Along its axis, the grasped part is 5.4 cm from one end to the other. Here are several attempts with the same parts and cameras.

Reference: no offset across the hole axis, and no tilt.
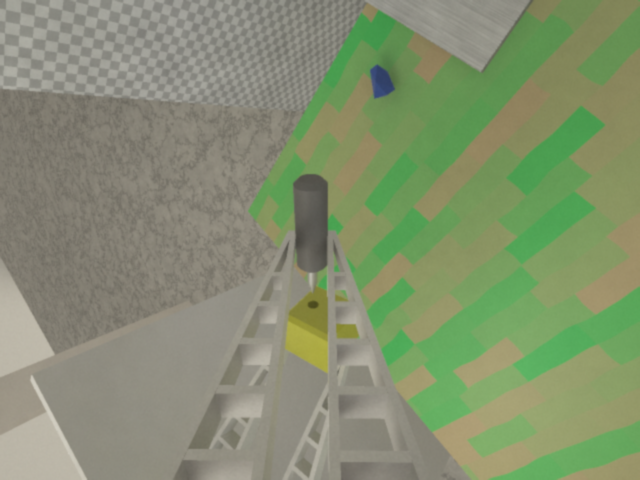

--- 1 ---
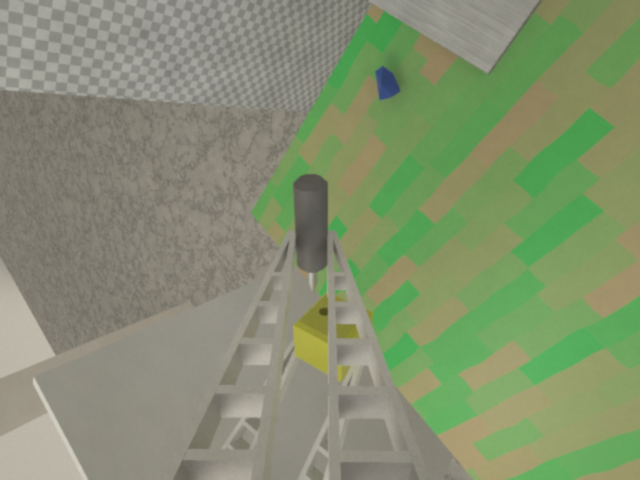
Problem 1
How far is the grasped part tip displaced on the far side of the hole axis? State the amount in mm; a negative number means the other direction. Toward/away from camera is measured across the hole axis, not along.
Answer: 4
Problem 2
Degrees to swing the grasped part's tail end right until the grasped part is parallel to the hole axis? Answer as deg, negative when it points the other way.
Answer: 0
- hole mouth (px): (324, 311)

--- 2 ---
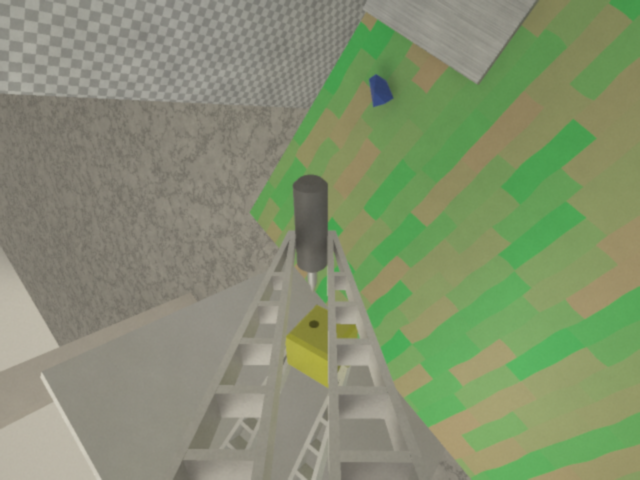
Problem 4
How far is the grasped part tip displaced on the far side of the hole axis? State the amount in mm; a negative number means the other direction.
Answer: -3
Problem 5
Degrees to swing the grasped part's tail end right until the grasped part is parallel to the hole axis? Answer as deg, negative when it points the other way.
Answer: 0
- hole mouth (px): (314, 324)

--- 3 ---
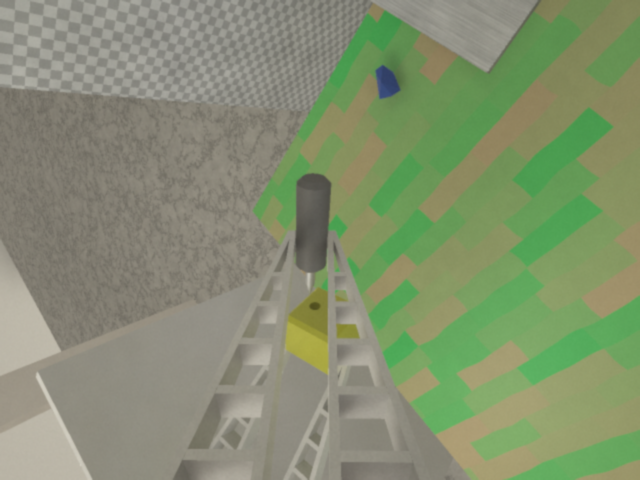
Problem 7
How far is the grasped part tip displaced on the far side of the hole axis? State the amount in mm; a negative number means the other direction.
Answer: 0
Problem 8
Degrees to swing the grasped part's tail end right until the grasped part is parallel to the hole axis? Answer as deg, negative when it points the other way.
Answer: -3
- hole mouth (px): (314, 306)

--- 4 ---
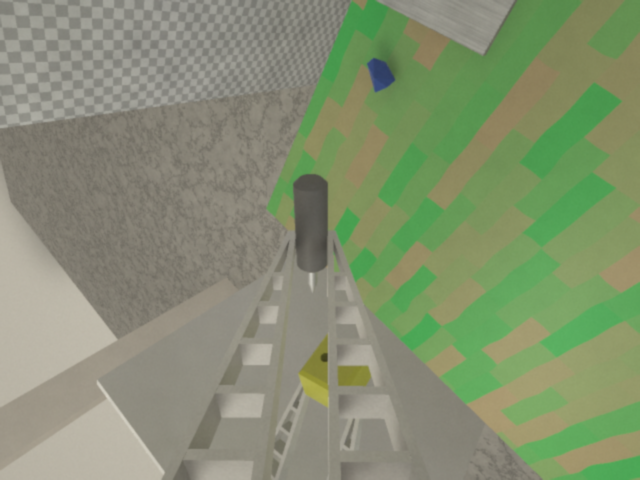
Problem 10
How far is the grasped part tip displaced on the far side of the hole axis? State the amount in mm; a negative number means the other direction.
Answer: 7
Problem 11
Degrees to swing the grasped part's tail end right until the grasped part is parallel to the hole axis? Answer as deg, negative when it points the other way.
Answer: -9
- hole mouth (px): (325, 357)

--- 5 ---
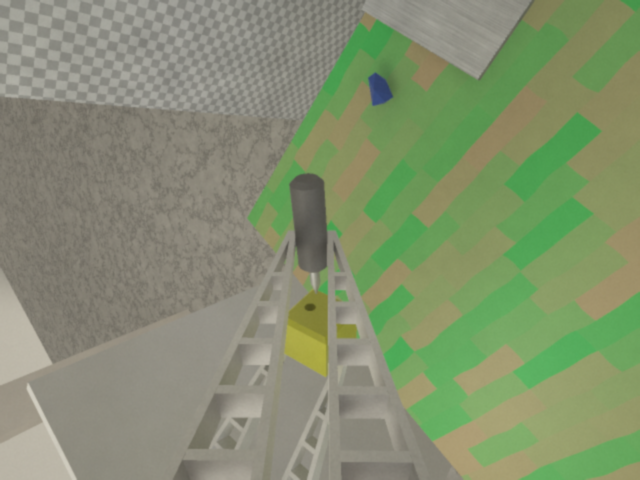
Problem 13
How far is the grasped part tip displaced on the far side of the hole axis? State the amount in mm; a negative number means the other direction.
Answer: 0
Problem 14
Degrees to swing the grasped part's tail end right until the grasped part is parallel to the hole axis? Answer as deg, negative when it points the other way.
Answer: 3
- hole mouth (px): (310, 307)

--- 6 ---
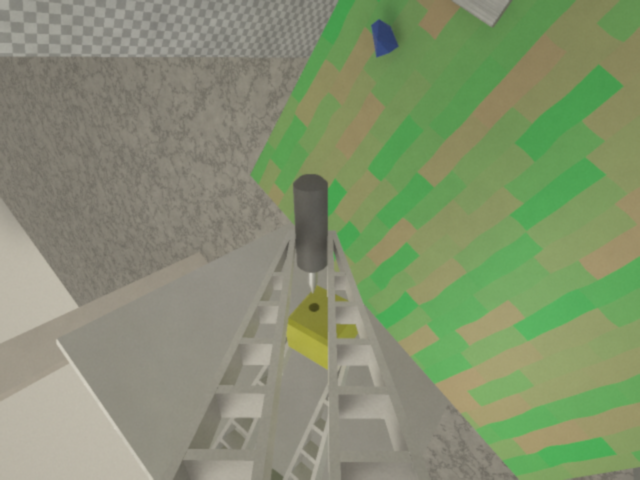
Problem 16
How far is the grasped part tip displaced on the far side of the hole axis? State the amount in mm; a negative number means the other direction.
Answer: -1
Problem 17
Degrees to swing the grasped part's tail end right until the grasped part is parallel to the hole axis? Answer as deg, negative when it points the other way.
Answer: -3
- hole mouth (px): (314, 307)

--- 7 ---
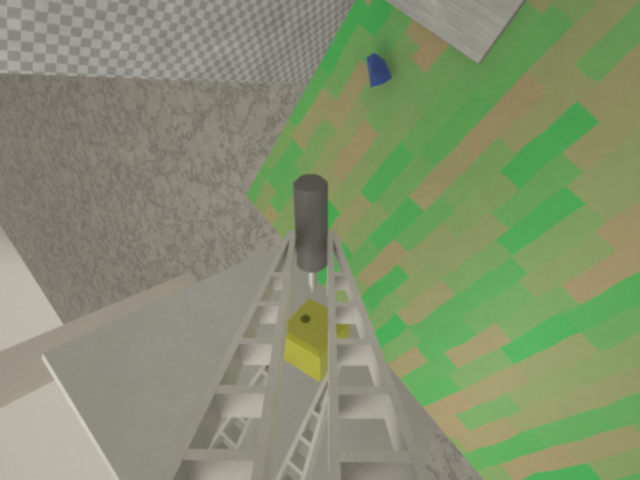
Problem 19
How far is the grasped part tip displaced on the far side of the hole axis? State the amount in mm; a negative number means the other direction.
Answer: -4
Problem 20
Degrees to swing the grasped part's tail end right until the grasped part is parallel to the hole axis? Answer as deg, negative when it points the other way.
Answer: 0
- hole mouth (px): (305, 318)
